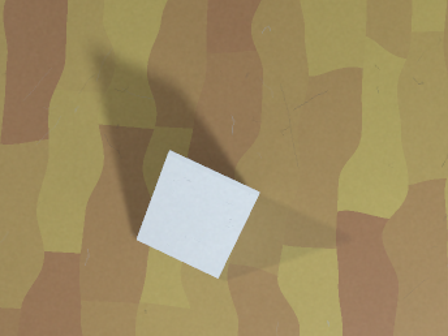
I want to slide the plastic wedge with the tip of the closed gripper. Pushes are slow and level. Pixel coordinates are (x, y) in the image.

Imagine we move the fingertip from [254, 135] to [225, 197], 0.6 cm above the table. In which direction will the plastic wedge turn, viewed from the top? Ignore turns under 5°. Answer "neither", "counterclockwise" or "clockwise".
clockwise
